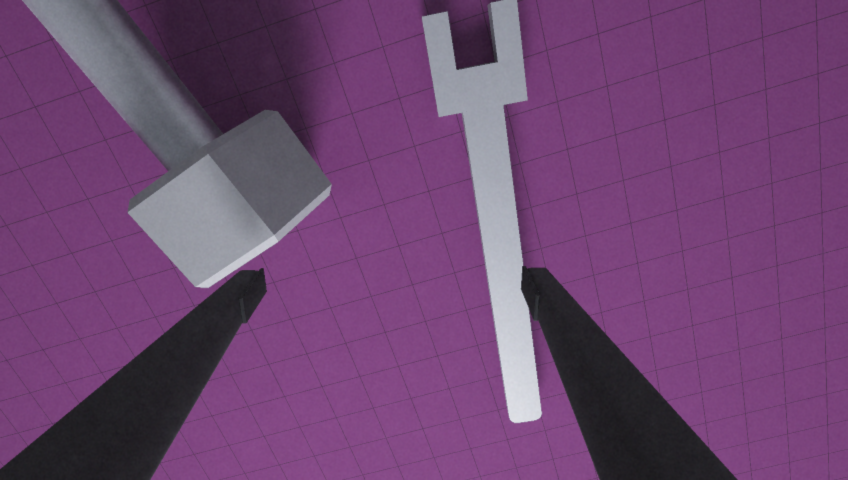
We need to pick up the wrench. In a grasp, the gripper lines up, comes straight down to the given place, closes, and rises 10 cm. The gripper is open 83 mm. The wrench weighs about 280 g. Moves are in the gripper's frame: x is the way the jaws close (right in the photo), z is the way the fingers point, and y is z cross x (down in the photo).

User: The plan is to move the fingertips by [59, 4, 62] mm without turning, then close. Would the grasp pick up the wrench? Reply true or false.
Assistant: true

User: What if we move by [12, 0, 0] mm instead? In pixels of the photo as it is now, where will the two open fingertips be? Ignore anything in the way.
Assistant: [301, 279] and [557, 277]

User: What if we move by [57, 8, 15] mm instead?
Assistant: [438, 281] and [669, 278]
